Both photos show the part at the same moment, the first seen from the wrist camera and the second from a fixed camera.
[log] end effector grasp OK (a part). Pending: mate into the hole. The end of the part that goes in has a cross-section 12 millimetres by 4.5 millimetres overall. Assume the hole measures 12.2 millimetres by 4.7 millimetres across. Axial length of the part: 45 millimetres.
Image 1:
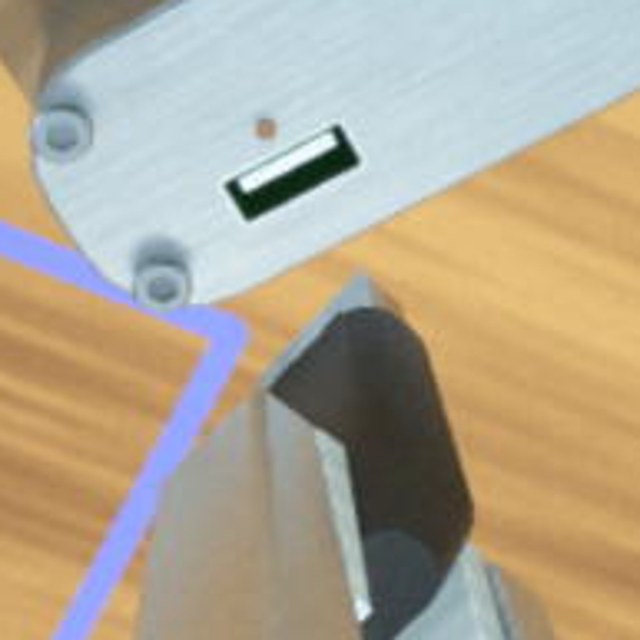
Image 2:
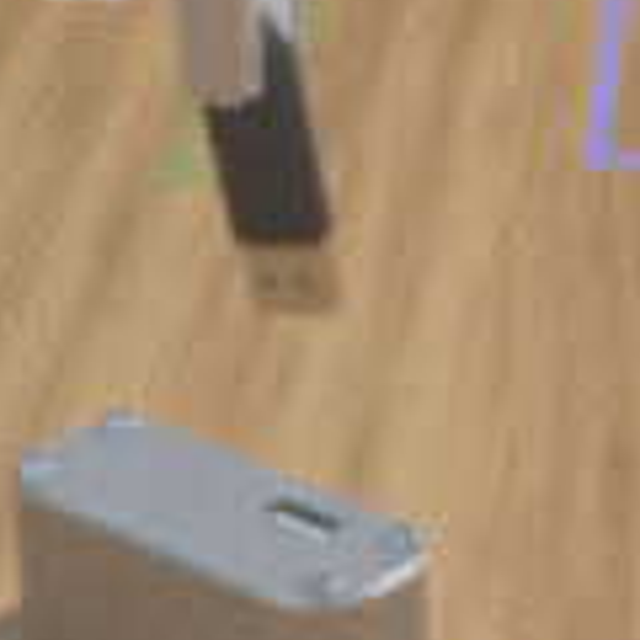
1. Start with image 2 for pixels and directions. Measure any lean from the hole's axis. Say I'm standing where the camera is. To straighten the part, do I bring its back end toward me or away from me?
Away
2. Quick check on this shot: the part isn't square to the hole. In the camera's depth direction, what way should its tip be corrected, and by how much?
Toward the camera, 5.9°
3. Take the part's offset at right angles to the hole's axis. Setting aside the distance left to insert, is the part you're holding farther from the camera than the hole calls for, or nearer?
Farther
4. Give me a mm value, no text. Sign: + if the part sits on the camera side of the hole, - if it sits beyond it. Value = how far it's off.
-1
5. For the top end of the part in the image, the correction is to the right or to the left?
right
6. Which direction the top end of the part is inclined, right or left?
It is inclined to the left.
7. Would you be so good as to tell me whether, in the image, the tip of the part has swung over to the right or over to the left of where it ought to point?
It has swung 9.7° over to the right.
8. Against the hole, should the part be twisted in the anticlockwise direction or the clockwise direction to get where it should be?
clockwise
